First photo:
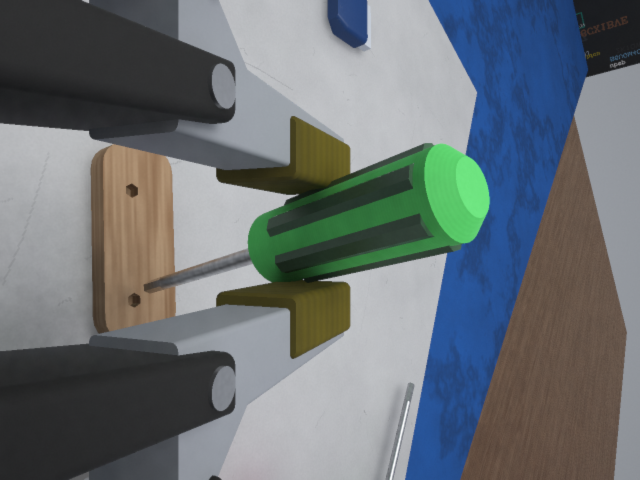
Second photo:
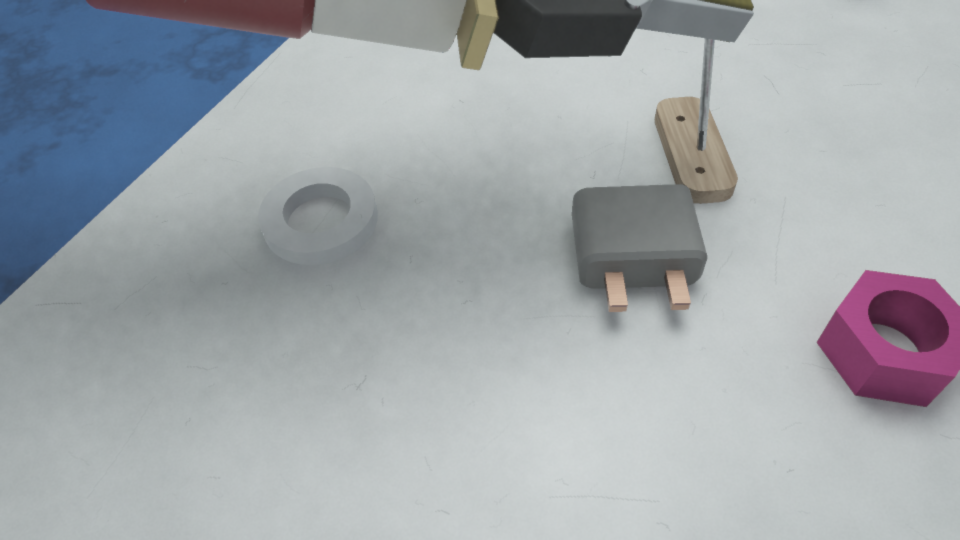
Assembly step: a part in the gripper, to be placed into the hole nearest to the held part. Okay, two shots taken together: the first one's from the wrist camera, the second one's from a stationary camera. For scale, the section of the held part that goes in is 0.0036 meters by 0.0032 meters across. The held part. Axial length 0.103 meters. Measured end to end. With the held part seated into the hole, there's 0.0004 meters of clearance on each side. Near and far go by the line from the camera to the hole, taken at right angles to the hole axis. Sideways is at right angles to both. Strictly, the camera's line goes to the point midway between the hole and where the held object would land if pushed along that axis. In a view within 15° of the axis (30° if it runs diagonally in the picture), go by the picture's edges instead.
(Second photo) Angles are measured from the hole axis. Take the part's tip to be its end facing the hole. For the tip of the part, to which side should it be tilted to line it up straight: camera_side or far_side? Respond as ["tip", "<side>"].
["tip", "far_side"]
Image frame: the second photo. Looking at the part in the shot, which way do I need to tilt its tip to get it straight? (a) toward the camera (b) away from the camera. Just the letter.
b
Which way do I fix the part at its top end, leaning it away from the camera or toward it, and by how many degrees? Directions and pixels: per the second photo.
Toward the camera, 4°
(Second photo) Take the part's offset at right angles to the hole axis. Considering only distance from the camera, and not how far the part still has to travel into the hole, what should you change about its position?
Move it closer to the camera
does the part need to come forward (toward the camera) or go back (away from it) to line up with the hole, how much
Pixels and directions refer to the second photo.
forward, 3.1 mm
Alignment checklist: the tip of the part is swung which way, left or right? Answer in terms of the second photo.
right
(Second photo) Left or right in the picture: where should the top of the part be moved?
Right
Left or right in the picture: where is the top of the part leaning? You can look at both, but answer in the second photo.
Left
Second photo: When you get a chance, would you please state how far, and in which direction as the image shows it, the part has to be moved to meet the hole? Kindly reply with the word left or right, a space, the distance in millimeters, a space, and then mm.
right 1.9 mm
